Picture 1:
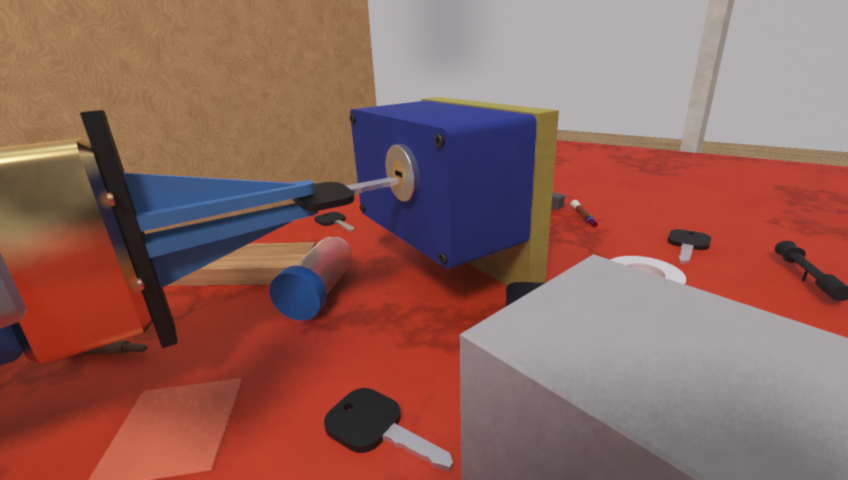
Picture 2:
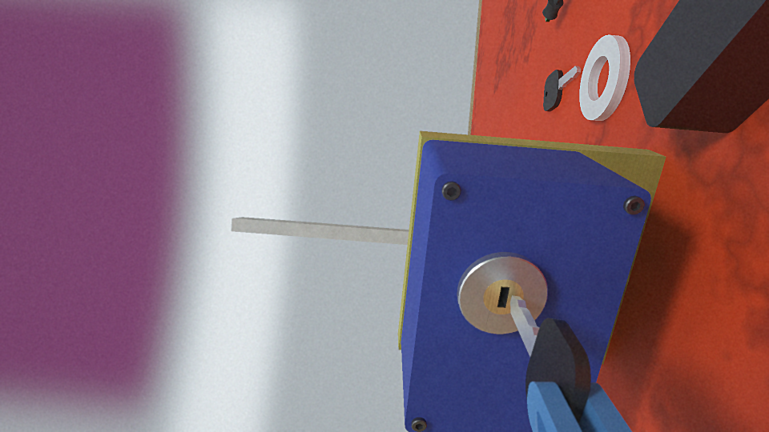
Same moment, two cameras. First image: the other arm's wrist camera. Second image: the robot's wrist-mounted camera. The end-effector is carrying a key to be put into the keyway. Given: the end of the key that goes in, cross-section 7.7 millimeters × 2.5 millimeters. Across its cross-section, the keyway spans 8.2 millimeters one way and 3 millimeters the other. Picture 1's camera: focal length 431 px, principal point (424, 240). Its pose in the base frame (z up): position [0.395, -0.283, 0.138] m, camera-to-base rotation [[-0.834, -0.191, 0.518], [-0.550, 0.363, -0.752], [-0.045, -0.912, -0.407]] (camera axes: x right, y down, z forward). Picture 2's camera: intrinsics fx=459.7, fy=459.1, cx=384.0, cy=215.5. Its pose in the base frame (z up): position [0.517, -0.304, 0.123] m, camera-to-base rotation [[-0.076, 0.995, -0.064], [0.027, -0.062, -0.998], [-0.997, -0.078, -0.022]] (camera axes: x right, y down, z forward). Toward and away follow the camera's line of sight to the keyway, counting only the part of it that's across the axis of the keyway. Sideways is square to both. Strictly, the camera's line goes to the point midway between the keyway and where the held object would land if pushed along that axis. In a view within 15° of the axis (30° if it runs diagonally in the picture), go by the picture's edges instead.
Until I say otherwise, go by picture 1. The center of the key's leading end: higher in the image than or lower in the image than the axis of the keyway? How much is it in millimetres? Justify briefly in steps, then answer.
Tip at (397, 180), keyway at (398, 173)
Gap along the axis ≈ 1.3 mm
Pushed straight in, it lands at (399, 180)
Its miss has a component of 6.6 px down in the image
Scale that way ≈ 1.9 px/mm
Offset = 6.6 / 1.9 = 3.5 mm
So: lower, 3.5 mm
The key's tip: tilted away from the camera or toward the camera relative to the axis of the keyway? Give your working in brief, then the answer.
Tip at (397, 180)
50 mm back along its center line: (306, 198)
If it were straight, that would be at (305, 200)
The difference has a component of 1.2 px toward the camera
At about 0.55 px/mm, that's 1.2 / 0.55 = 2.2 mm
Its rear end leans asin(2.2 / 50) = 3° that way, so its tip points away from the camera
So: away
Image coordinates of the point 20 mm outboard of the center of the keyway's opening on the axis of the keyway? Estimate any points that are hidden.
(364, 180)
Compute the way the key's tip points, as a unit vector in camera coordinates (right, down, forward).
[0.82, -0.24, 0.51]
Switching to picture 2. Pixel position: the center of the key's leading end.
(514, 298)
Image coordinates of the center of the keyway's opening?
(503, 297)
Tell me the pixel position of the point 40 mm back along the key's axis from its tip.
(551, 375)
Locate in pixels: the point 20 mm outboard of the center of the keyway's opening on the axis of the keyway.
(519, 331)
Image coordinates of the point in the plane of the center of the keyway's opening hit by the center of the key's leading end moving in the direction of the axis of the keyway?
(513, 296)
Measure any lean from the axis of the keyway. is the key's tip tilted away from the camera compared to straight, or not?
yes
